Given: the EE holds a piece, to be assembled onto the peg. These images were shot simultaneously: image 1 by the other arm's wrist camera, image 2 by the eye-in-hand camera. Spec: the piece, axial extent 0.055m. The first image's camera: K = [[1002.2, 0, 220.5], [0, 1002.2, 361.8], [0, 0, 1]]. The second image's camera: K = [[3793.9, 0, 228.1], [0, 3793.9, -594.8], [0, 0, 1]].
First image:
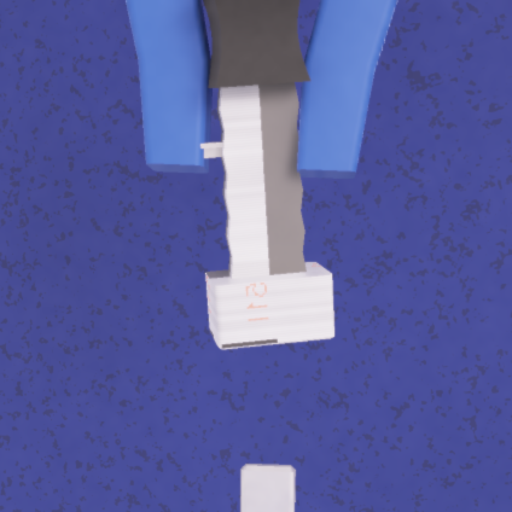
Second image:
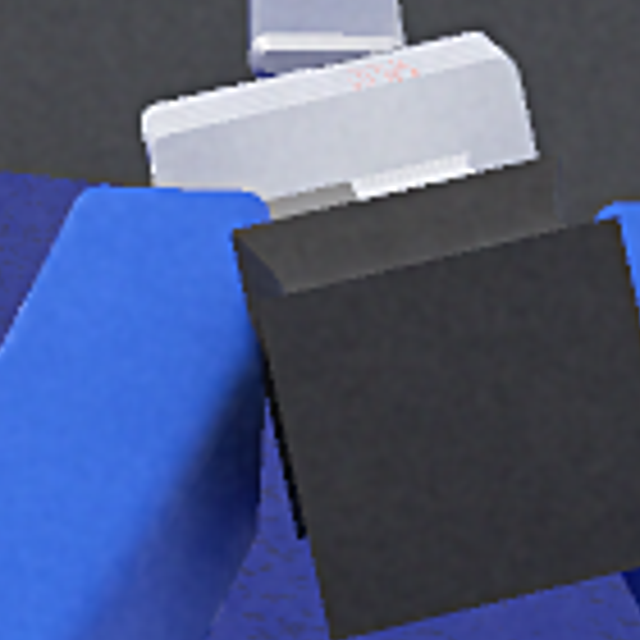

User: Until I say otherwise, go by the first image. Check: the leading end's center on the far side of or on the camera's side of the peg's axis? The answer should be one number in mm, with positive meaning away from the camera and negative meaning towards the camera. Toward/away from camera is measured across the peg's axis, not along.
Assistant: 0.1
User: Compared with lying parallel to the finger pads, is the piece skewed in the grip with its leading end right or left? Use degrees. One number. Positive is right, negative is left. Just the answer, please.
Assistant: 6
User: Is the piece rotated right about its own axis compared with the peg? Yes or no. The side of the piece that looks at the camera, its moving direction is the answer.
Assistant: Yes
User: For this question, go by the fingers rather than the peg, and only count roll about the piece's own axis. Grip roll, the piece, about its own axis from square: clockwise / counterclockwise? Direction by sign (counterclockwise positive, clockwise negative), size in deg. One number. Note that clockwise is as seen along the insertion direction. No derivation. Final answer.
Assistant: 14
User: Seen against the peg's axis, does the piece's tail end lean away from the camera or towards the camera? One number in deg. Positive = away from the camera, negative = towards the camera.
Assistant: -9
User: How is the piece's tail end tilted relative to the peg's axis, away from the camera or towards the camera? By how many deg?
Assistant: Towards, 9 degrees
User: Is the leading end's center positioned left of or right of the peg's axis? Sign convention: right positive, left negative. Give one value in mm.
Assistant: 0.0
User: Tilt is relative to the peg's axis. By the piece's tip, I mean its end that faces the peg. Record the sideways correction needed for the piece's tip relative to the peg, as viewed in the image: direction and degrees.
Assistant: Left, 4°
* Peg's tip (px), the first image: x=268, y=465
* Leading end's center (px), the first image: x=270, y=335
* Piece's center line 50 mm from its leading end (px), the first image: x=252, y=15
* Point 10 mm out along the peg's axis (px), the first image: x=269, y=406
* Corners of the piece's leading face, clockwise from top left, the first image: x=209, y=331, x=317, y=320, x=335, y=338, x=219, y=350
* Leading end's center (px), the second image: x=338, y=184
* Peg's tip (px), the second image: x=328, y=62
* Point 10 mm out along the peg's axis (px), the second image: x=332, y=114
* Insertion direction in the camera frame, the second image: [0.00, -0.12, 0.99]
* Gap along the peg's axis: 21.9 mm
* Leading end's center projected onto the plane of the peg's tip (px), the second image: x=328, y=63
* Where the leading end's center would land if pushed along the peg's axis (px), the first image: x=268, y=465
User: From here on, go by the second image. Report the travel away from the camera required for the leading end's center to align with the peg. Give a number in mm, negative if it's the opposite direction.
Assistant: -0.1
